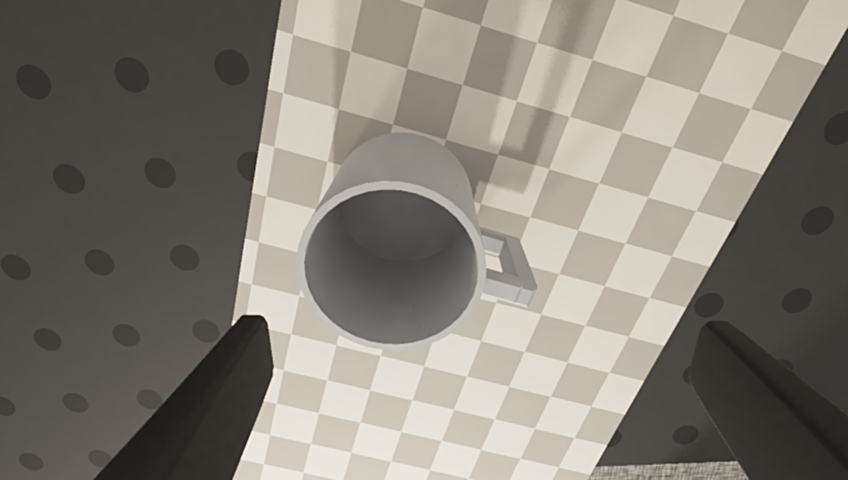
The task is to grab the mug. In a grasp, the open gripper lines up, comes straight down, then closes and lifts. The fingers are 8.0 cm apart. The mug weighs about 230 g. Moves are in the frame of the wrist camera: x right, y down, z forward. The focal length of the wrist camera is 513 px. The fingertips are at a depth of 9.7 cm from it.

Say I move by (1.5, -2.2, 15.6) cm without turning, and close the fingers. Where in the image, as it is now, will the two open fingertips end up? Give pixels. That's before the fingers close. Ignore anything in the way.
(395, 235) and (557, 237)

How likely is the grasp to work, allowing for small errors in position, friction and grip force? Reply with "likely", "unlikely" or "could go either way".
likely

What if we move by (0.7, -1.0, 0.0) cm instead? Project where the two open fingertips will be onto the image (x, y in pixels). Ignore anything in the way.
(308, 289) and (731, 295)
